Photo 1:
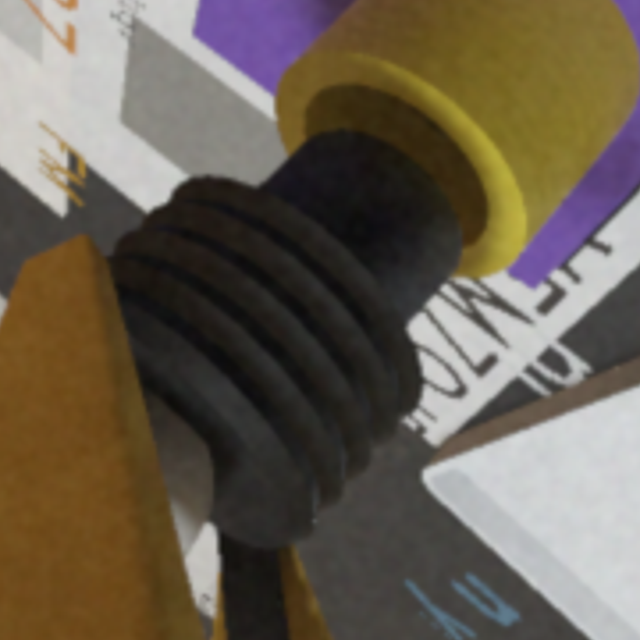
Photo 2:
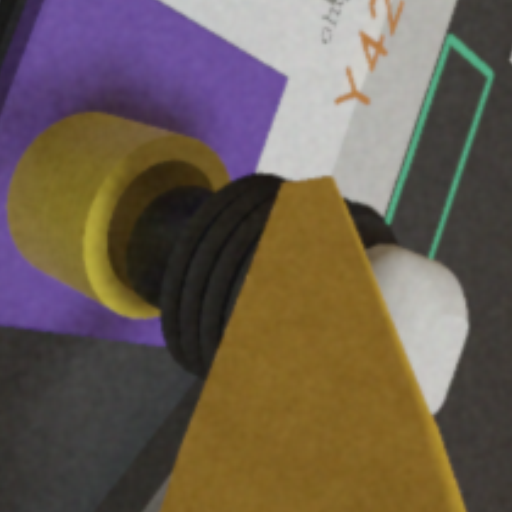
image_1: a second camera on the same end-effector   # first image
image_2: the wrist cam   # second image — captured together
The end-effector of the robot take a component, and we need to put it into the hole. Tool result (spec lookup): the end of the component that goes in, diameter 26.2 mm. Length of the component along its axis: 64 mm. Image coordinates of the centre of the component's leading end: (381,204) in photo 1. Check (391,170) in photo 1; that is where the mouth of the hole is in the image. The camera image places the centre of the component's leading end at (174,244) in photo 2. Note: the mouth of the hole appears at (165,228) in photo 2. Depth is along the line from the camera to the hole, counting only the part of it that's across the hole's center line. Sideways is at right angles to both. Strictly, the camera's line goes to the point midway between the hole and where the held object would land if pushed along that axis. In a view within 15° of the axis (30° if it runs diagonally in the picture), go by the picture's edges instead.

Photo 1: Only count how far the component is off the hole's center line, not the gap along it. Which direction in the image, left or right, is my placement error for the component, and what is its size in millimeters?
Right, 2.0 mm

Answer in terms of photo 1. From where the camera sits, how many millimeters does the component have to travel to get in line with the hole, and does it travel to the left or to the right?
2.0 mm, to the left

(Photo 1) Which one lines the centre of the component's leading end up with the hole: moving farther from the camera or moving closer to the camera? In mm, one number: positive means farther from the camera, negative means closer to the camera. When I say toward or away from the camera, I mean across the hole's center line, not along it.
2.5

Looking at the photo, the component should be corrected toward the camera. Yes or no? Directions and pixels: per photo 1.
No
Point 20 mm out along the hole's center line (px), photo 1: (304,266)
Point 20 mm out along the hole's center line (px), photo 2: (229,253)
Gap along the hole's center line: 6.7 mm
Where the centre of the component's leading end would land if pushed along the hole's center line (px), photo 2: (154,235)
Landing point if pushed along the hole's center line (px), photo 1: (409,172)

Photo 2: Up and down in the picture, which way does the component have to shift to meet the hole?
Up
